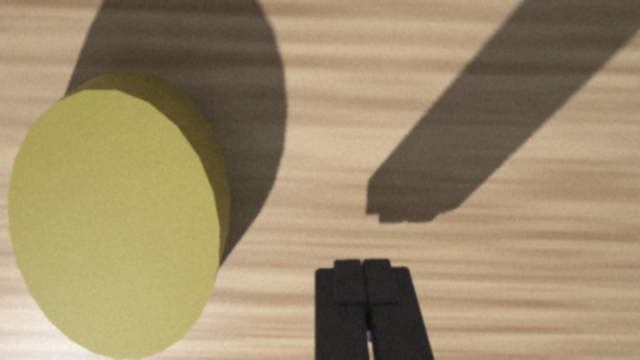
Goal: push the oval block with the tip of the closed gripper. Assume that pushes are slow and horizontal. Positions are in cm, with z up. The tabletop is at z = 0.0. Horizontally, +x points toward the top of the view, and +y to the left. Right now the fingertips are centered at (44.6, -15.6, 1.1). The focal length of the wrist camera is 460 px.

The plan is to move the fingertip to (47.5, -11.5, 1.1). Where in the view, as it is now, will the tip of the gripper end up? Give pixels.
(183, 179)

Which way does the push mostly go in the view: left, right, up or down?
left

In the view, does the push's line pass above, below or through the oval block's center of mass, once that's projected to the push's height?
Above it

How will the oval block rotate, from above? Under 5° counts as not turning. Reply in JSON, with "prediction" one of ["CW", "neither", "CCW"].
{"prediction": "CCW"}

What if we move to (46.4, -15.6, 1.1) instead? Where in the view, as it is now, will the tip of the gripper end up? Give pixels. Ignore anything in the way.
(364, 221)

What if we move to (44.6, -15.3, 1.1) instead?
(349, 278)

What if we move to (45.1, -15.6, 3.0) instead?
(369, 317)

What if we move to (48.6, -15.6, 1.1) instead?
(368, 136)
